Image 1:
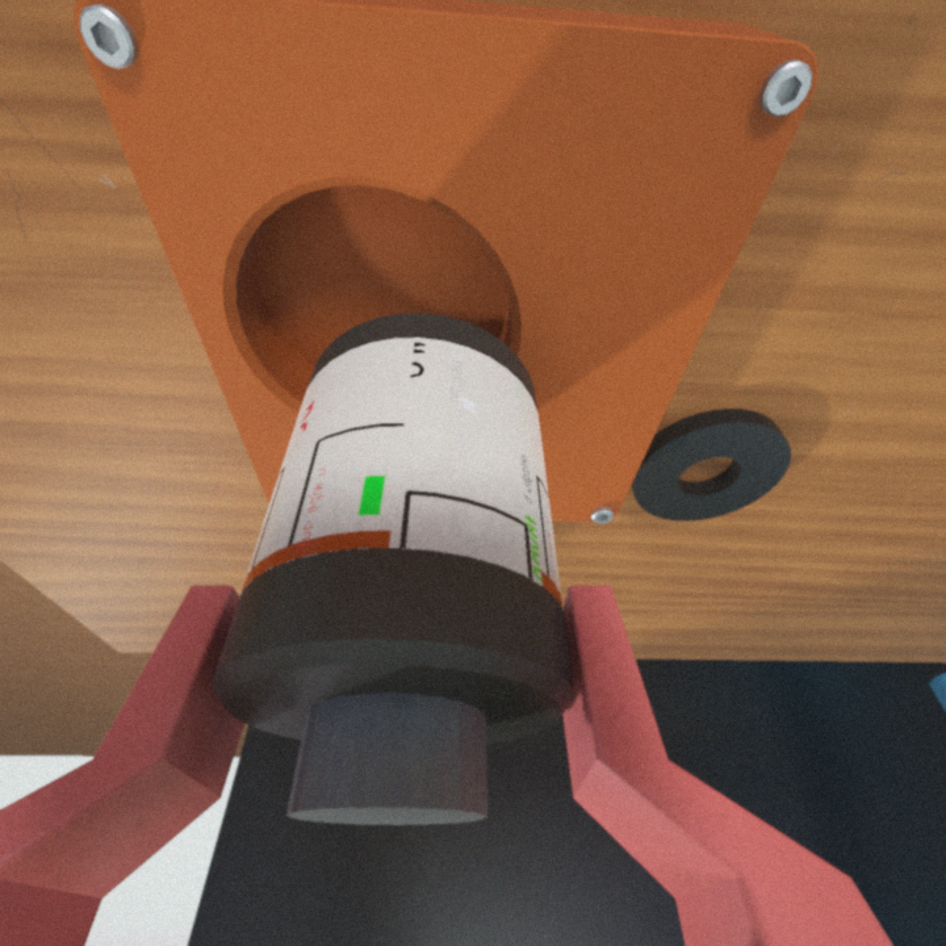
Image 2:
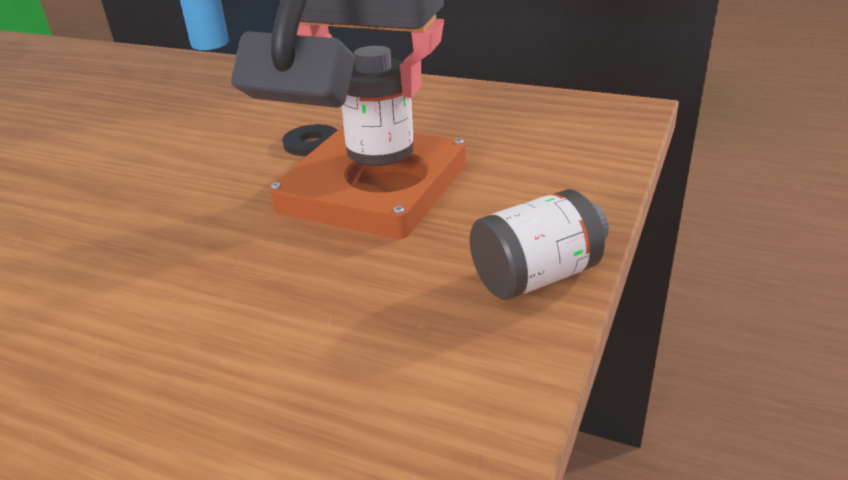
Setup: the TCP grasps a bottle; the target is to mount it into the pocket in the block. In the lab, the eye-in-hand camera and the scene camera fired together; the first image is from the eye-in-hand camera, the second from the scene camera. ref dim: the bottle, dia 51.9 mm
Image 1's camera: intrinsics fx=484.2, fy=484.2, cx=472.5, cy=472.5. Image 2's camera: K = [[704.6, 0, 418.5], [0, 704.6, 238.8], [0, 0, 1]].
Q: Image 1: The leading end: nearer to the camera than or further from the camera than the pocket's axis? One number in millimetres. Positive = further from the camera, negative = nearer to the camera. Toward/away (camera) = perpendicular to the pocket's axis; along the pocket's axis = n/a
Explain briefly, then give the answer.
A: Image 1: leading end at (425, 406), pocket at (377, 338)
Image 2: leading end at (380, 152), pocket at (386, 170)
Let g be the gap along the axis, d the offset away from image 1's camera, and s the offset to the right in image 1
s ≈ 13.1 mm
In image 1 it looks 12.0 mm out along the axis: 0.56 g + 0.82 d - 0.08 s = 12.0
In image 2 it looks 14.7 mm out along the axis: 0.88 g + 0.37 d + 0.3 s = 14.7
Solving: g = 7.8 mm, d = 10.6 mm
Answer: 10.6

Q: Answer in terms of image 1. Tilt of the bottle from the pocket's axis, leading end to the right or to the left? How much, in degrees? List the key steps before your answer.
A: Leading end at (425, 406)
50 mm back along its center line: (407, 607)
If it were straight, that would be at (406, 601)
The difference has a component of 2.8 px to the right
At about 5.95 px/mm, that's 2.8 / 5.95 = 0.5 mm
Its rear end leans asin(0.5 / 50) = 1° that way, so its leading end points to the left
Answer: 1 degree left

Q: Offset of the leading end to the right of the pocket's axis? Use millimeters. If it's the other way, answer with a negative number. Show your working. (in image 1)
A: Leading end at (425, 406), pocket at (377, 338)
Gap along the axis ≈ 7.7 mm
Pushed straight in, it lands at (427, 385)
Its miss has a component of 56.6 px to the right
Scale that way ≈ 4.3 px/mm
Offset = 56.6 / 4.3 = 13.2 mm
Answer: 13.2

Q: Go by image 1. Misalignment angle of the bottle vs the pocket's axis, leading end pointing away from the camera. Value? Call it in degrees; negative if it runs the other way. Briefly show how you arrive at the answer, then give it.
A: Leading end at (425, 406)
50 mm back along its center line: (407, 607)
If it were straight, that would be at (406, 601)
The difference has a component of 5.6 px further from the camera
At about 2.8 px/mm, that's 5.6 / 2.8 = 2.0 mm
Its rear end leans asin(2.0 / 50) = 2° that way, so its leading end points nearer to the camera
Answer: -2

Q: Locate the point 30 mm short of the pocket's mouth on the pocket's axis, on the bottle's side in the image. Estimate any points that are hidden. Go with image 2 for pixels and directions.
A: (383, 135)

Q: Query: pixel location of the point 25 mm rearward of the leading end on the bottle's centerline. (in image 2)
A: (377, 122)

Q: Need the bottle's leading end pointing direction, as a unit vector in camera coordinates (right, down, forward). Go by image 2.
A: [0.05, 0.85, 0.53]

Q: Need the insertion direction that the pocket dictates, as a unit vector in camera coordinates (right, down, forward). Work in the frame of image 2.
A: [0.06, 0.83, 0.56]

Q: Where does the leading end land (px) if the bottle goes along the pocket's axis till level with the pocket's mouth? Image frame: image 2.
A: (381, 161)
